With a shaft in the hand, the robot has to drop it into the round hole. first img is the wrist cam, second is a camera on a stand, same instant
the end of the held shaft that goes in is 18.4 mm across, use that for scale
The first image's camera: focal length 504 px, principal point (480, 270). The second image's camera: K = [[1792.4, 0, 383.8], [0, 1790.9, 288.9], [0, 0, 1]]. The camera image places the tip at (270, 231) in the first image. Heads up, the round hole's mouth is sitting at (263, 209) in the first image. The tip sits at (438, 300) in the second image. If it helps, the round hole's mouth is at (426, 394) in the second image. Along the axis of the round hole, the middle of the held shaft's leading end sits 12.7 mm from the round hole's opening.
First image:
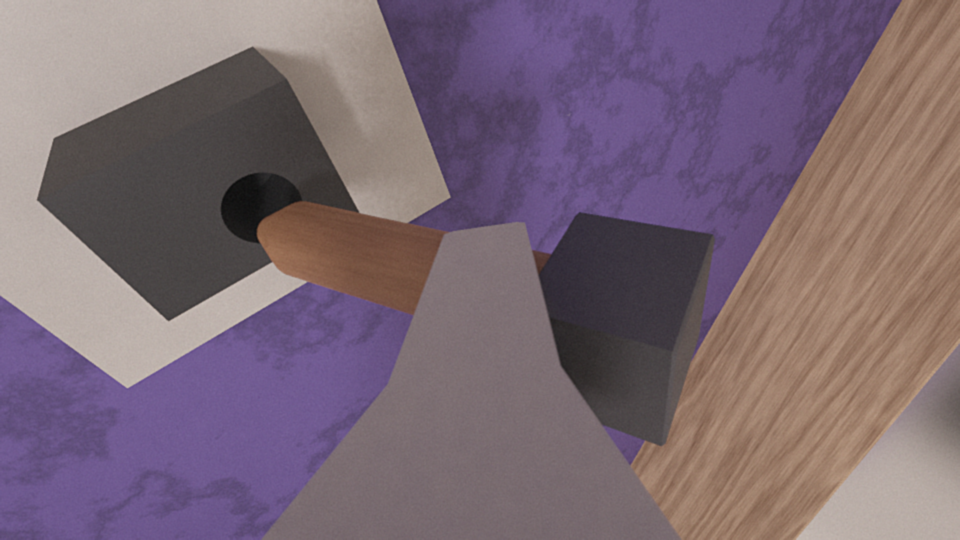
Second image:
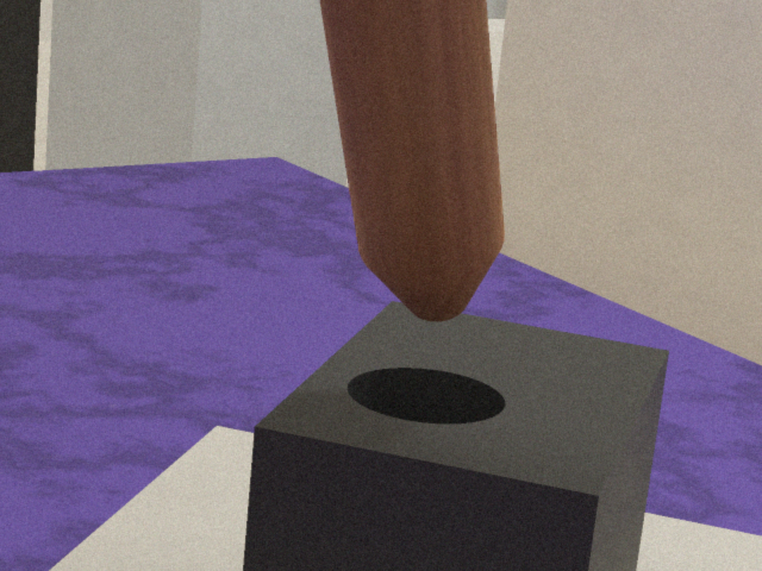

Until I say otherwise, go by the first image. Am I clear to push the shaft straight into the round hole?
No. Swing the shaft's rear end 29 degrees left, pivoting on its tip. Then guide it straight in.
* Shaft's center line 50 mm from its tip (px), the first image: (432, 274)
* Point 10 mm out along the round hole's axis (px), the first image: (271, 225)
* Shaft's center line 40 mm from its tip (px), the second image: (408, 49)
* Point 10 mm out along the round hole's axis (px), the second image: (434, 322)
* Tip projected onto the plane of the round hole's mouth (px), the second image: (428, 392)
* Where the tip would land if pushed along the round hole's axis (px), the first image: (260, 210)
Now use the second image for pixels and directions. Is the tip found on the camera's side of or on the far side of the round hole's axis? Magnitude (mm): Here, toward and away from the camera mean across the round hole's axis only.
Far side, 0.8 mm
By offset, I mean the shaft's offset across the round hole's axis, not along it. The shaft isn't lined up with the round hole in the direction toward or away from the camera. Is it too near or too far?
Too far
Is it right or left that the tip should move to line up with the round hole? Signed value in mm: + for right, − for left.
-0.2
